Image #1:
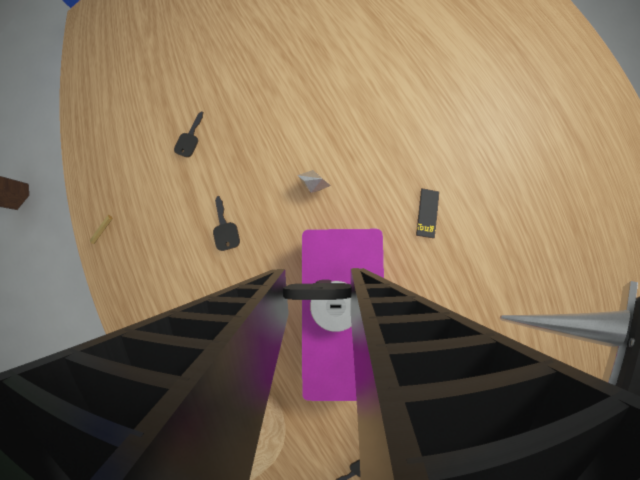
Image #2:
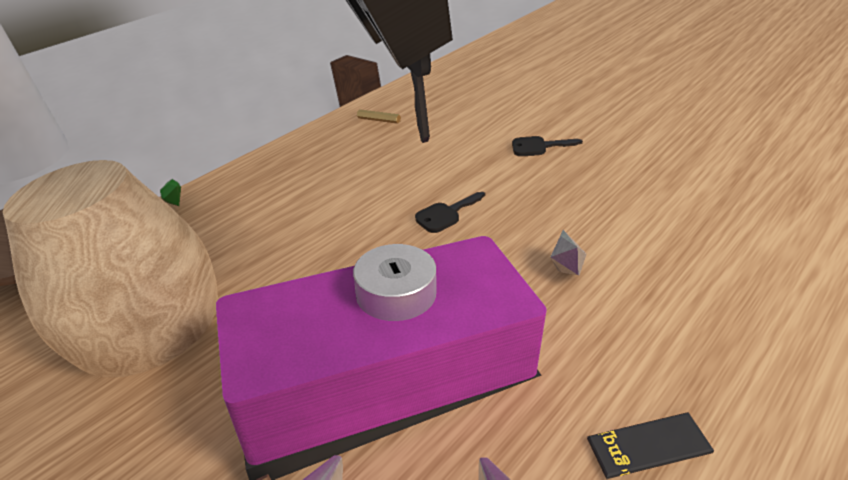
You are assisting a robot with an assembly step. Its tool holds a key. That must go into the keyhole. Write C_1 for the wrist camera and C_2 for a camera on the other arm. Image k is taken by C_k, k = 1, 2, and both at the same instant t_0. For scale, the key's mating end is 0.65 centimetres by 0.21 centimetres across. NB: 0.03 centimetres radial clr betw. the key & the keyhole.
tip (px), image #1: [324, 281]
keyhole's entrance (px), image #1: [335, 306]
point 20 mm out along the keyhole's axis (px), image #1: [335, 309]
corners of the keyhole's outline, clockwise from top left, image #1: [330, 304], [341, 304], [341, 308], [330, 308]
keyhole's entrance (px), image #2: [394, 268]
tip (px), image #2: [424, 141]
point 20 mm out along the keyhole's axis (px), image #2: [392, 224]
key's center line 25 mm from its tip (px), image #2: [415, 69]
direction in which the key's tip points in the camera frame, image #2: [0.11, 0.79, 0.61]
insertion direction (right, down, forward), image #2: [0.02, 0.81, 0.59]
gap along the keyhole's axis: 47.7 mm
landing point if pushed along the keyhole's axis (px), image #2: [426, 252]
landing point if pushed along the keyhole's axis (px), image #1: [328, 282]

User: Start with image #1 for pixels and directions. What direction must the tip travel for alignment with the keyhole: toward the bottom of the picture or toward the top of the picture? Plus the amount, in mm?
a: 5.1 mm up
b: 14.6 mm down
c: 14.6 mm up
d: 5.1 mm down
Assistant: b

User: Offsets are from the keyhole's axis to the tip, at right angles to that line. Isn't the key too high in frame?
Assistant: Yes

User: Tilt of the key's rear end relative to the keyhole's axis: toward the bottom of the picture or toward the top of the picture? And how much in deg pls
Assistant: down, 6°

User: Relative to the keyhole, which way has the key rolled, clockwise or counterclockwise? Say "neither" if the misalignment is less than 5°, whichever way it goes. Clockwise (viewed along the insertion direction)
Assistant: neither

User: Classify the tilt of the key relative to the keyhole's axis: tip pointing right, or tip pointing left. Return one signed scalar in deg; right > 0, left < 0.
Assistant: 0
